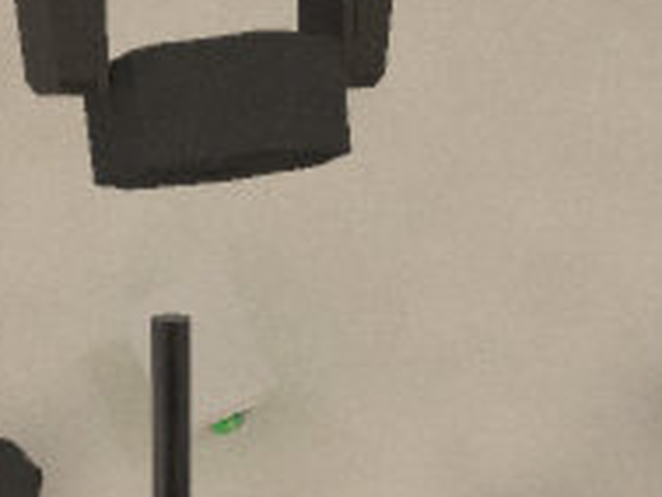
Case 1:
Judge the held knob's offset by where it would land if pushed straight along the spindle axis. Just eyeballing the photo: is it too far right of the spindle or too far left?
It's too far right.
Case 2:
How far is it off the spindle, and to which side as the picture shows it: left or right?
6.5 mm to the right
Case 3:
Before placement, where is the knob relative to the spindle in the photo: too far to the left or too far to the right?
It's too far to the right.
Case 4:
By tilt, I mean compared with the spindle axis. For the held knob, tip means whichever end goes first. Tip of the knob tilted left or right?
Right
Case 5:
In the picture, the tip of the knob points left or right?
right
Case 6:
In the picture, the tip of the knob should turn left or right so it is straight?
left
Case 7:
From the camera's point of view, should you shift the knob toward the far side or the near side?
The near side
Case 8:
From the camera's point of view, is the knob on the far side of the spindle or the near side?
The far side
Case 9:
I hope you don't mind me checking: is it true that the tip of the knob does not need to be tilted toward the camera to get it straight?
Yes
